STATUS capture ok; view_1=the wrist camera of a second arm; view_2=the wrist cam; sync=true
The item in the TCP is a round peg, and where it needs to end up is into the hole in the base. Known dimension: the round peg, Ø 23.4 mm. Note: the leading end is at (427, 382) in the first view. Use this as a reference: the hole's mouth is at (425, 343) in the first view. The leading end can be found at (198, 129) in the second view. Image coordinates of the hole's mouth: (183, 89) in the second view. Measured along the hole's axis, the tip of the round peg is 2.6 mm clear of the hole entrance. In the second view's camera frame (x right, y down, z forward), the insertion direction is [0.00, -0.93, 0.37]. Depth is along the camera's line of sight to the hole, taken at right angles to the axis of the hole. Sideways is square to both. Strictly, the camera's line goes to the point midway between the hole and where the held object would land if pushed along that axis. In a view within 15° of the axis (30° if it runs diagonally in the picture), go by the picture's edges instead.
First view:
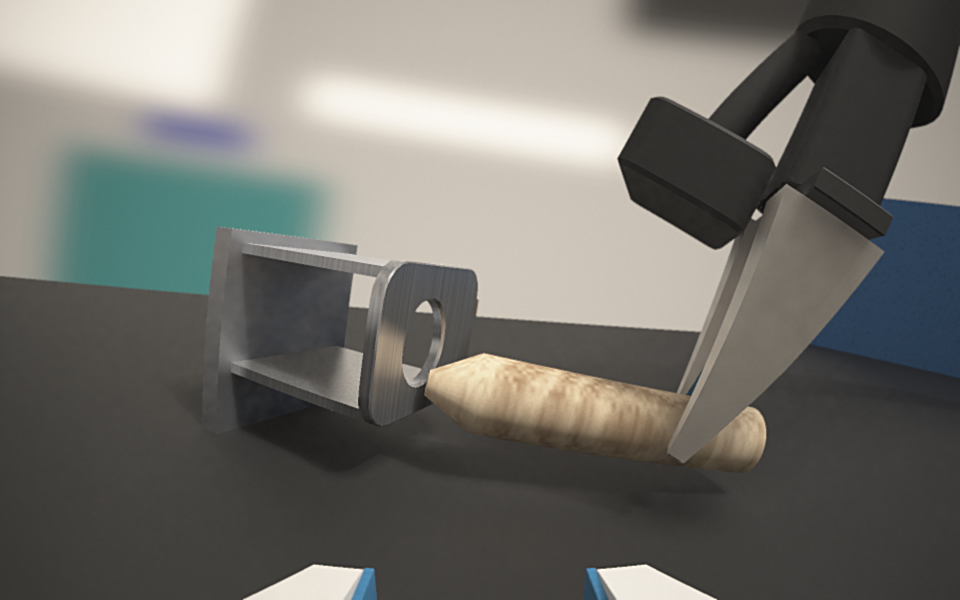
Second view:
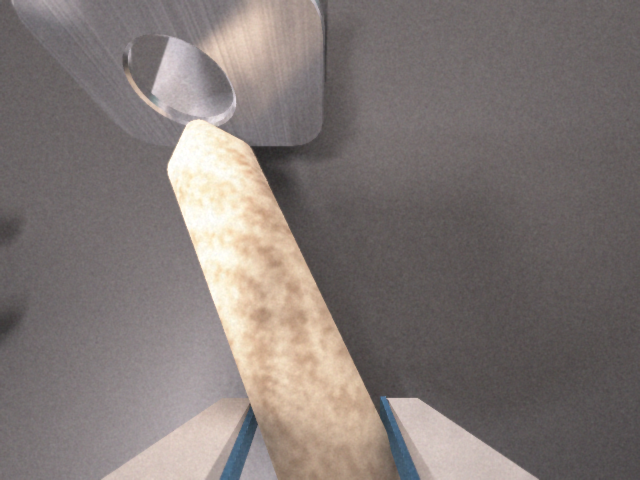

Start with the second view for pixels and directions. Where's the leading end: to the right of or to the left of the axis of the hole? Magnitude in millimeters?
6 mm right
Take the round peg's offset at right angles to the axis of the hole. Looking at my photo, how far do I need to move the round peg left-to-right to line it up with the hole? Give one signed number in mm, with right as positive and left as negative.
-6 mm
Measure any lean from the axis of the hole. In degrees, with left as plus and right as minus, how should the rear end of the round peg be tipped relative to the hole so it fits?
+24°
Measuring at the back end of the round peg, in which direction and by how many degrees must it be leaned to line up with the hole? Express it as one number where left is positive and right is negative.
+24°
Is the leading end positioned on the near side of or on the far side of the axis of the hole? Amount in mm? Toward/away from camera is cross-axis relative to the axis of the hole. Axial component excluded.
10 mm to the far side
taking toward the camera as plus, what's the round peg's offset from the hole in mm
-10 mm
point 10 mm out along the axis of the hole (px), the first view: (457, 350)
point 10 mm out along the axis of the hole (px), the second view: (176, 118)
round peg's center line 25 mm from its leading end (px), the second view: (227, 199)
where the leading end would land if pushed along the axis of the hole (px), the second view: (200, 122)
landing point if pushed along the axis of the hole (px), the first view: (419, 380)
